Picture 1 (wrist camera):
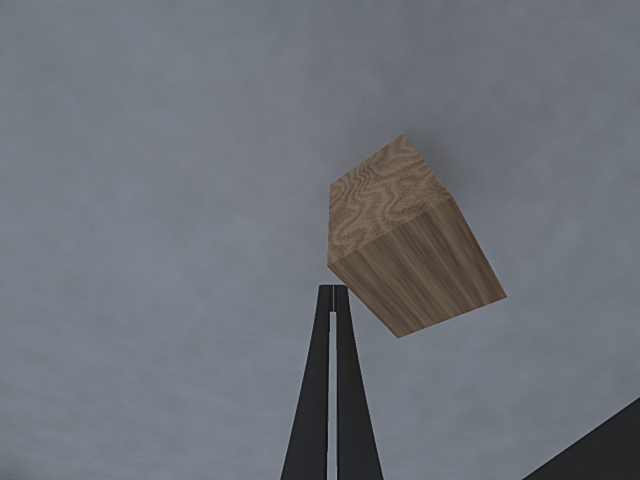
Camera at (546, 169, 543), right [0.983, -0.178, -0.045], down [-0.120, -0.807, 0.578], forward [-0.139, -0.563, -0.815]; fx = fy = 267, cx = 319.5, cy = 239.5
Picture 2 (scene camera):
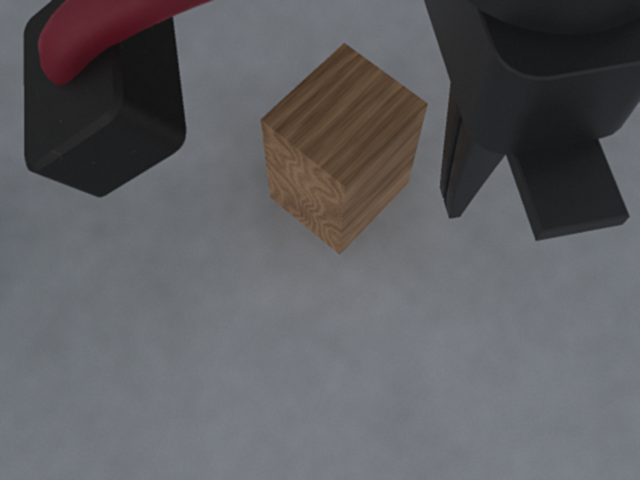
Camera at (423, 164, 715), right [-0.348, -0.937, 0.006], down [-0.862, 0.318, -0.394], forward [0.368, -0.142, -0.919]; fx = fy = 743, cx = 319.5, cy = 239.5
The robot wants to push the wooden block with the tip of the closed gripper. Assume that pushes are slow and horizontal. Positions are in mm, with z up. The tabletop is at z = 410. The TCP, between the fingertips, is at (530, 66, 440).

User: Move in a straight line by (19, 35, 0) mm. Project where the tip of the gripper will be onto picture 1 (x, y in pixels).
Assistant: (363, 228)

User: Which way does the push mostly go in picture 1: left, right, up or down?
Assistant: up

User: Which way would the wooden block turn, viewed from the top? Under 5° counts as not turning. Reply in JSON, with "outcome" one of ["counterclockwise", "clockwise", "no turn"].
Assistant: {"outcome": "clockwise"}
